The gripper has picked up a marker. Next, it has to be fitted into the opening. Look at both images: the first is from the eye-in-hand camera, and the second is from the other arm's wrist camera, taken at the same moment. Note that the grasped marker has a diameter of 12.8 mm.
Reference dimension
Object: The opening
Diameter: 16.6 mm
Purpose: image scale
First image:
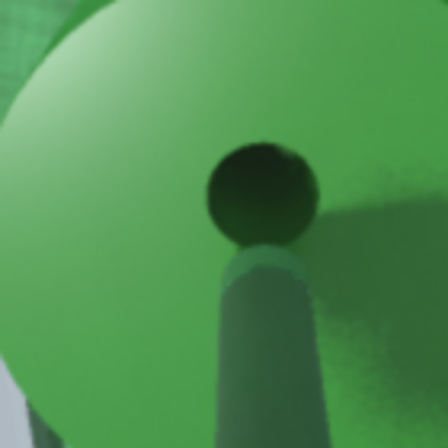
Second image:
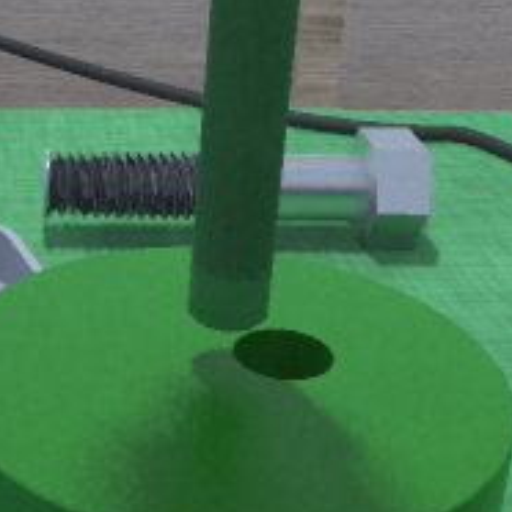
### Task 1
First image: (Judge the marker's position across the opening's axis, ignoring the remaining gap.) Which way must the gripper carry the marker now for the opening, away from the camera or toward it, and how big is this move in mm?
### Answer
Toward the camera, 11 mm.
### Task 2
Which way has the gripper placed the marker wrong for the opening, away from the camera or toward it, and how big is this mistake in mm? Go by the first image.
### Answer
Away from the camera, 11 mm.
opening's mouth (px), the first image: (262,197)
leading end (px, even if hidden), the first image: (264,284)
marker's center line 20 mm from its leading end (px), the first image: (267,340)
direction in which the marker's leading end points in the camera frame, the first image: [0.00, -0.39, 0.92]
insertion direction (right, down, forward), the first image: [0.00, -0.39, 0.92]
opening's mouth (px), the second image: (283,353)
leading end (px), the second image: (227,315)
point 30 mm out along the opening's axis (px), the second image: (302,182)
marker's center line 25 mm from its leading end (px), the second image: (240,167)
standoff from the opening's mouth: 8 mm
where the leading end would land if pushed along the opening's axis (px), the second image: (222,361)
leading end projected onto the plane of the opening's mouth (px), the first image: (263,264)
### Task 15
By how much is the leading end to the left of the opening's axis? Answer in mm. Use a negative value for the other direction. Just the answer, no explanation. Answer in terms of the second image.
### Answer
+10
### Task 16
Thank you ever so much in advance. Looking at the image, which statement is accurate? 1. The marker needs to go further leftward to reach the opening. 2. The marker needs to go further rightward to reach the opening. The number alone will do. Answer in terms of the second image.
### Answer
2
